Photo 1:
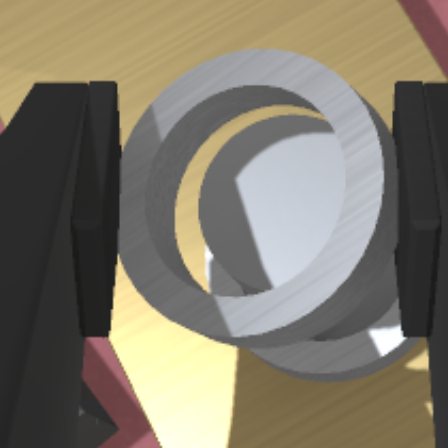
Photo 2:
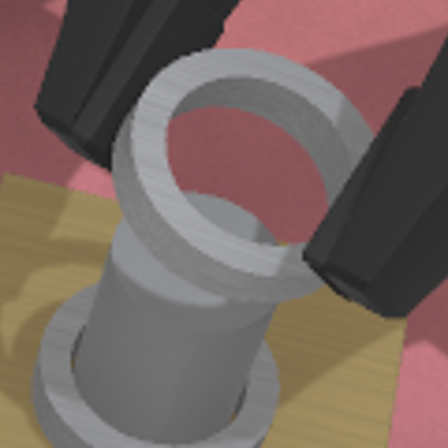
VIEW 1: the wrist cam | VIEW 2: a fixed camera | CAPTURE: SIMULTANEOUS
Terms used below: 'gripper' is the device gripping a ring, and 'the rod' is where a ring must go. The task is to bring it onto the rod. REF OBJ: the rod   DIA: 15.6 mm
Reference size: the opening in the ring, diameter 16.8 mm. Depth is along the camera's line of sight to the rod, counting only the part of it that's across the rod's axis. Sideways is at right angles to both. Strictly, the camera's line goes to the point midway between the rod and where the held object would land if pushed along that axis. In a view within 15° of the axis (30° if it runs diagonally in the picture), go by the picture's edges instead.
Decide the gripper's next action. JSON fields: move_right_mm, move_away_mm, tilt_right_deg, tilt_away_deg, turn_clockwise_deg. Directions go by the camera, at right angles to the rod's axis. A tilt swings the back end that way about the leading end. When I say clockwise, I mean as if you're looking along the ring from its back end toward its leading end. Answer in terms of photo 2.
{"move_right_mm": -1.0, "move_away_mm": -2.5, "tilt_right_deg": -11, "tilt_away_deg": 5, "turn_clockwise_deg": 0}
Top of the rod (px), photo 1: (288, 202)
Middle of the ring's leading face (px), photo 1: (269, 206)
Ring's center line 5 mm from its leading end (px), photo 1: (244, 189)
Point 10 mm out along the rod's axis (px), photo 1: (265, 168)
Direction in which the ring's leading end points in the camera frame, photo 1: [0.39, 0.33, 0.86]
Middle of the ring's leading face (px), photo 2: (235, 188)
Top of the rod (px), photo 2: (198, 260)
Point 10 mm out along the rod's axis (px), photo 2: (222, 194)
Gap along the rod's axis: 8.3 mm
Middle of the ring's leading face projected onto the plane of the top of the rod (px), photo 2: (215, 244)
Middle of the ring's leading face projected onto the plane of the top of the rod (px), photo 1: (288, 232)
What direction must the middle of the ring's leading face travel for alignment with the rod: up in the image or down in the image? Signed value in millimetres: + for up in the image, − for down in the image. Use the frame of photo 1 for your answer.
+2.6
